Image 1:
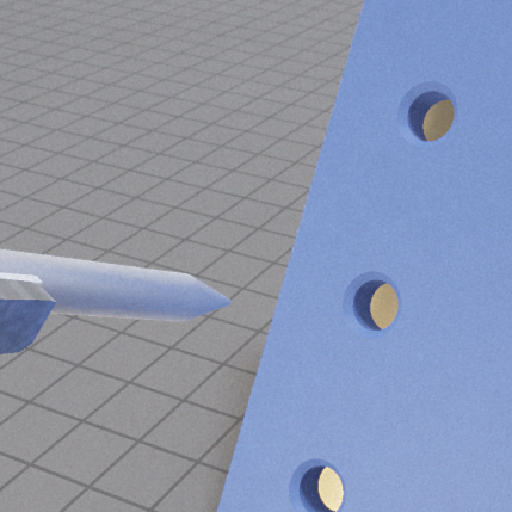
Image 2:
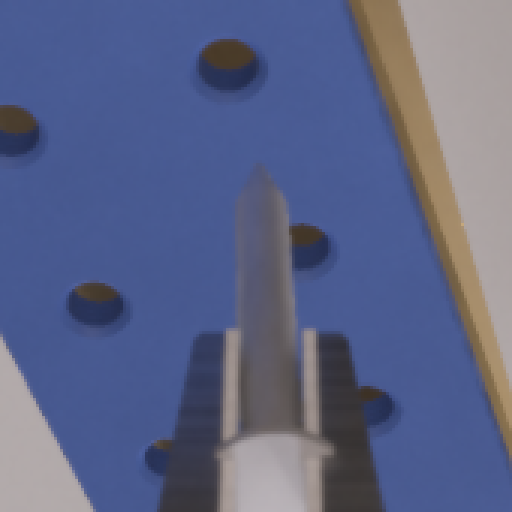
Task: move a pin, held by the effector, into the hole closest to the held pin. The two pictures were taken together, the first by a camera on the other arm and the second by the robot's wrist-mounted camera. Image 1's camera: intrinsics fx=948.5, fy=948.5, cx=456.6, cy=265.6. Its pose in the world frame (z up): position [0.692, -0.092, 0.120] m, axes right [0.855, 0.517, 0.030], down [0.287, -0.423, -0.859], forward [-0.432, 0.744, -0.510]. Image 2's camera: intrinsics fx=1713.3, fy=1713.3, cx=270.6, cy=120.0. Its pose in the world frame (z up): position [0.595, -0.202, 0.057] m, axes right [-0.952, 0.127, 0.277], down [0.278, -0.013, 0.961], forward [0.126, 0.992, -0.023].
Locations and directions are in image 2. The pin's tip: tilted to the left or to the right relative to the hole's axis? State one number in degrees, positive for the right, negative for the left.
-1
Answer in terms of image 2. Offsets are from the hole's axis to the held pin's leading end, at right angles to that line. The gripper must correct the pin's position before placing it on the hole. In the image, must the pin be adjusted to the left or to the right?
To the left
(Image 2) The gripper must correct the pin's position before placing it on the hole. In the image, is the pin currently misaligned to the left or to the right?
To the right
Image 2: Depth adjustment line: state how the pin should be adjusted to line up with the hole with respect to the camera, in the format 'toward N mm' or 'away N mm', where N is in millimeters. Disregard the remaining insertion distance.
away 3.7 mm
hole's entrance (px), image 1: (371, 304)
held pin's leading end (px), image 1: (228, 302)
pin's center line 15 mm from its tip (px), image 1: (138, 293)
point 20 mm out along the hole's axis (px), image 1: (294, 297)
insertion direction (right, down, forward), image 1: [0.40, 0.08, 0.91]
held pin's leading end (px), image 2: (258, 165)
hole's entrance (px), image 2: (227, 70)
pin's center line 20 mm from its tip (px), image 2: (264, 279)
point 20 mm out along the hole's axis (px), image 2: (225, 161)
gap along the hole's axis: 26.4 mm
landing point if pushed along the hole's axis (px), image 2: (258, 43)
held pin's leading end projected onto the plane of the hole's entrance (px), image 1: (340, 311)
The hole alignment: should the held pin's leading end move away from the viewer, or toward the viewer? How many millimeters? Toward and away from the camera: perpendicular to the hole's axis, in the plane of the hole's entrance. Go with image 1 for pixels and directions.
5.0 mm toward
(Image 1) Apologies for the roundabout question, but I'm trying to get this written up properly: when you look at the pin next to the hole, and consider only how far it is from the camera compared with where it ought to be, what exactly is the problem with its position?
It's too far from the camera
